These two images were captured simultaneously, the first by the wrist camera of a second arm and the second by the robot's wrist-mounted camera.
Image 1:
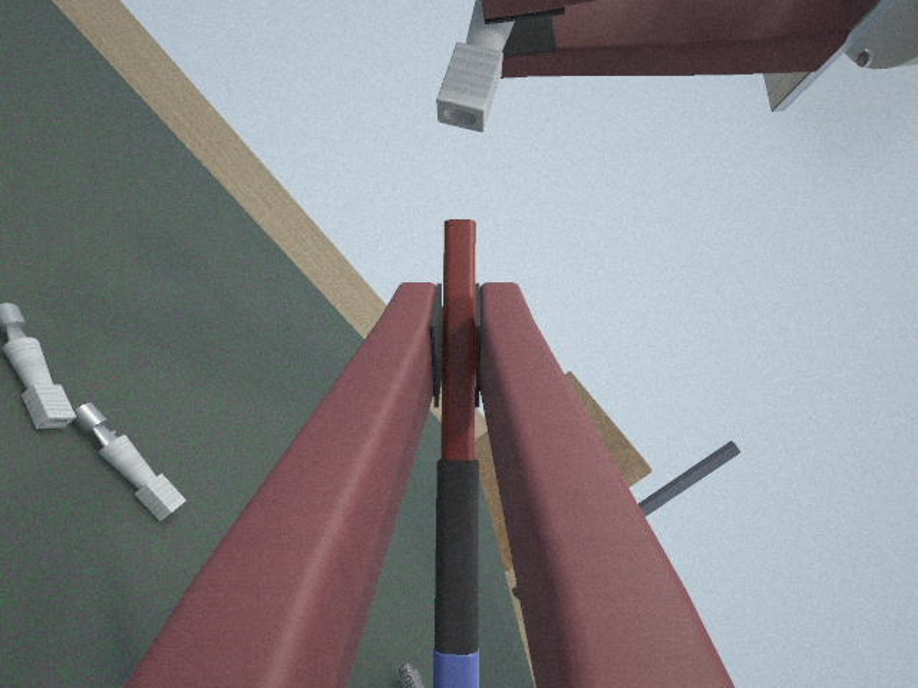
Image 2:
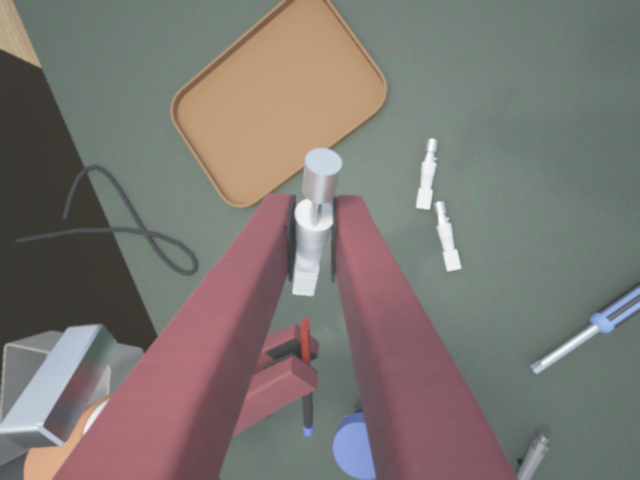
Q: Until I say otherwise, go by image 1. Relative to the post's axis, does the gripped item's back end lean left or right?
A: Right
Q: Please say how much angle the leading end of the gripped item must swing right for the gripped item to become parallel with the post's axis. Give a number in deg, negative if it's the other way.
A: 15.5
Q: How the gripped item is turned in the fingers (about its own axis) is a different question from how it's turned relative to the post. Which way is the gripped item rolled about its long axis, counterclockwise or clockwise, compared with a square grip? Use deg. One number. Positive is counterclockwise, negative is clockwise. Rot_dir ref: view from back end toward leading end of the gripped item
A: -0.9
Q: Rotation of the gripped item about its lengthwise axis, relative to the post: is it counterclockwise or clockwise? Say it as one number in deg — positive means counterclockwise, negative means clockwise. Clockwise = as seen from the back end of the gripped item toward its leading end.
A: 0.0
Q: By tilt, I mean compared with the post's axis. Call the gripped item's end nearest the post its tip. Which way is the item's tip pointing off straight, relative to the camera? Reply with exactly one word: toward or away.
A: toward
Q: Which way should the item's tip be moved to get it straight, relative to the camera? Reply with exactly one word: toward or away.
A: away
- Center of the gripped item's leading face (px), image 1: (460, 117)
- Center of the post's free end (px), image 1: (459, 222)
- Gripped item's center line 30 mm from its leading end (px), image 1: (489, 29)
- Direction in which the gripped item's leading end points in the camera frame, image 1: [-0.28, 0.93, -0.23]
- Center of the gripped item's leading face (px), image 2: (304, 281)
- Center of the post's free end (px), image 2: (305, 324)
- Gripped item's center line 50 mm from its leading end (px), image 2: (316, 206)
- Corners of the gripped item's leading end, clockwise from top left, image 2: (295, 268), (315, 269), (313, 296), (292, 294)
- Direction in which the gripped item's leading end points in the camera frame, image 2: [-0.11, 0.58, 0.80]
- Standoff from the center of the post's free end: 29.6 mm
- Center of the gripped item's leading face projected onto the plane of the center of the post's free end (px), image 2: (305, 324)
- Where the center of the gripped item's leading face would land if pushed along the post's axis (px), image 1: (459, 222)
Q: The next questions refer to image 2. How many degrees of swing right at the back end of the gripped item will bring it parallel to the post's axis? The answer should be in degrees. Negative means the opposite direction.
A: -5.3
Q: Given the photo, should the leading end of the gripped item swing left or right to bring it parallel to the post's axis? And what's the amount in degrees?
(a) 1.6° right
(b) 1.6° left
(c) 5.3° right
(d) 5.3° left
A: c
